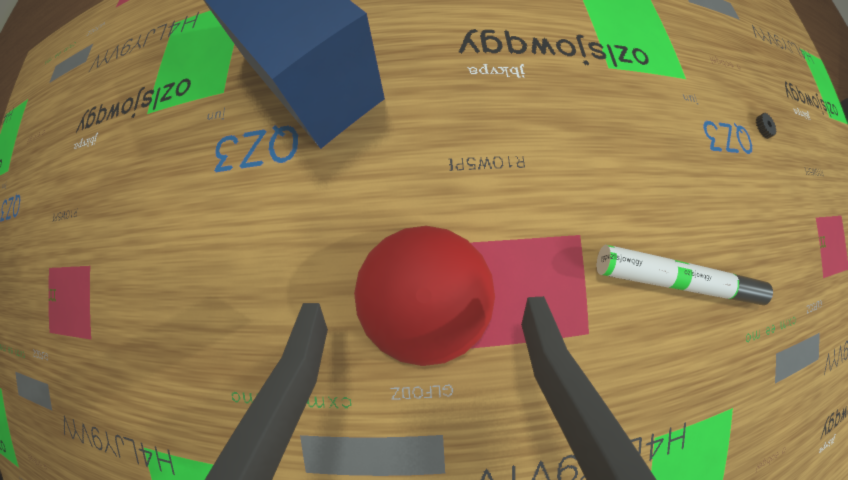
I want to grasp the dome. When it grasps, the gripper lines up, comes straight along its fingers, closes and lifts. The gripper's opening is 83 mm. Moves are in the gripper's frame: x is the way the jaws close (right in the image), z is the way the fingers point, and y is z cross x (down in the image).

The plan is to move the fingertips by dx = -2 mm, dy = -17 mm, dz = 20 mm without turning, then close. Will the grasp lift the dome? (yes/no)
no

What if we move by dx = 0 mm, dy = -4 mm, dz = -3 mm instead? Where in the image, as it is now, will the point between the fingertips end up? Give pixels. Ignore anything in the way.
(423, 315)

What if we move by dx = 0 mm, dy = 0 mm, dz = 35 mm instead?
(422, 261)

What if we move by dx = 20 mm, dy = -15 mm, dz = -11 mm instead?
(478, 308)

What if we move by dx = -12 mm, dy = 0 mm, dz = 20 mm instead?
(396, 284)

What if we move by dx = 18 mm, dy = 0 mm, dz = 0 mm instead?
(467, 314)

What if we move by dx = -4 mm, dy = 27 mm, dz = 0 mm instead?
(416, 355)
